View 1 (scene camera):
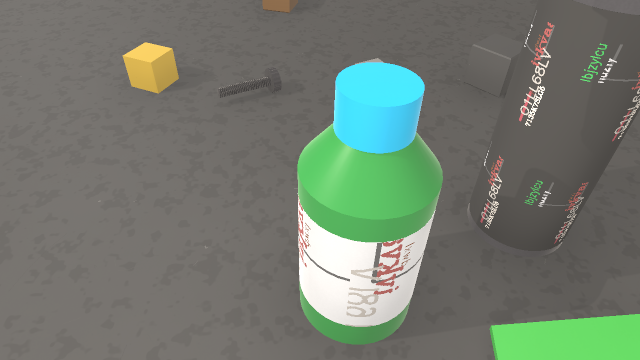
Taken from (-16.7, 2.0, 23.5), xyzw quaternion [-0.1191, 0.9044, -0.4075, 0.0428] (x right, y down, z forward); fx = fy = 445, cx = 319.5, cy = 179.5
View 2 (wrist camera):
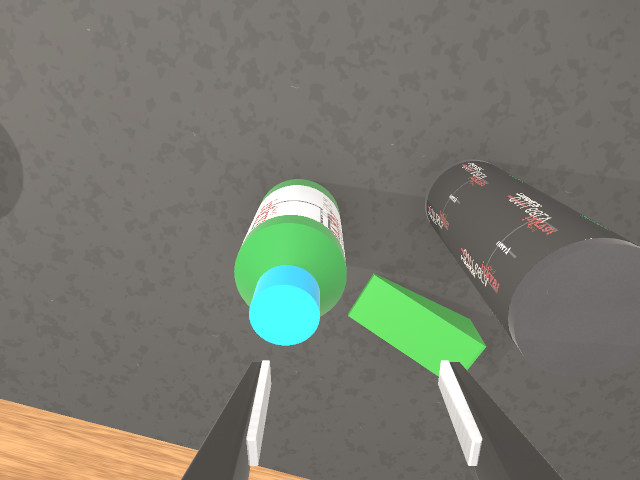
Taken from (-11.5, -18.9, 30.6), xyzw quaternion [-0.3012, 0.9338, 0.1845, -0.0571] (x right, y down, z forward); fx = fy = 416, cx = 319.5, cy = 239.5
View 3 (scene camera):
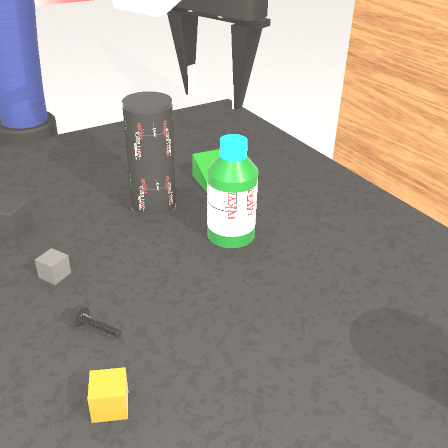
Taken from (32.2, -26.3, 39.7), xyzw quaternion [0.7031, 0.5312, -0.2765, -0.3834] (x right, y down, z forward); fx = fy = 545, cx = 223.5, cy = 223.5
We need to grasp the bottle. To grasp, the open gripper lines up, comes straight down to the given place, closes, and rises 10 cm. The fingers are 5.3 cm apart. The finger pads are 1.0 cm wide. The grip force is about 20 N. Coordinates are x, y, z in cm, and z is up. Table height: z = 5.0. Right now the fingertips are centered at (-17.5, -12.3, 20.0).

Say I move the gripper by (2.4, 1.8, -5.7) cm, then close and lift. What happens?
It's held firmly, and lifts cleanly.

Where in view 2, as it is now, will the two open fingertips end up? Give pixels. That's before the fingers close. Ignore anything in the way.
(217, 286) and (337, 286)

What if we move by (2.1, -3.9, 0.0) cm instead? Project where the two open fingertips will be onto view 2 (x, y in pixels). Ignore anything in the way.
(284, 245) and (477, 244)

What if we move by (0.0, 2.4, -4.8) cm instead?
(253, 334) and (374, 334)
